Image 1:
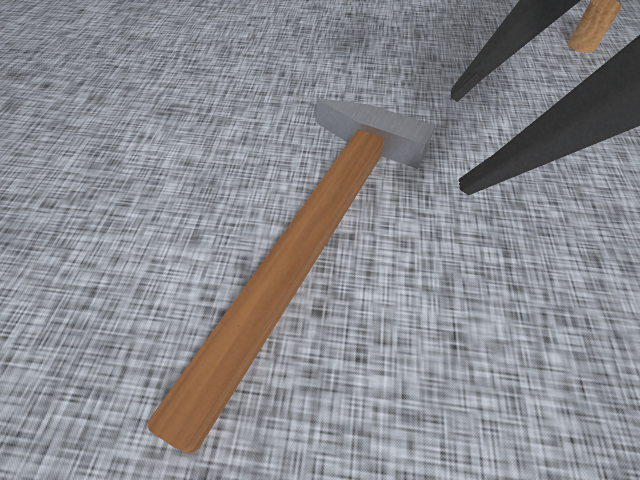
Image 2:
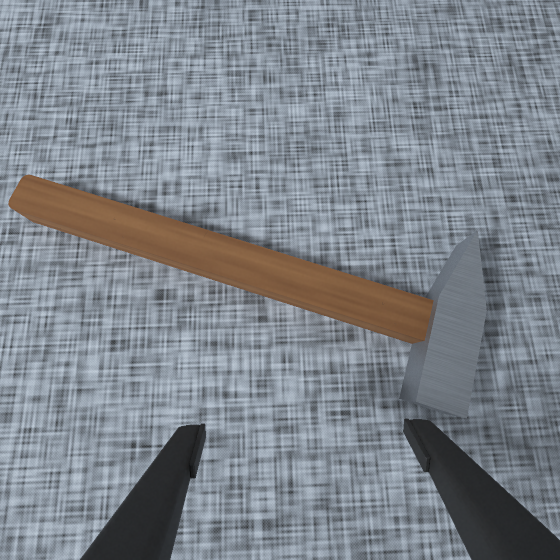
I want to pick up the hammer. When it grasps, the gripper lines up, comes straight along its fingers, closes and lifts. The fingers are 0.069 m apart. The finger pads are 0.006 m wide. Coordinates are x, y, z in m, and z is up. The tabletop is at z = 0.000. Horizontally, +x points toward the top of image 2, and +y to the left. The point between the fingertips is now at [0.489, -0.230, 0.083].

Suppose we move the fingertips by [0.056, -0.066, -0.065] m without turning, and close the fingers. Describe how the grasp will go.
A finger hits the hammer on the way in.

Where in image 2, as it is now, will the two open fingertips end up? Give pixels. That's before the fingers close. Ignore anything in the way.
[351, 305] and [474, 303]
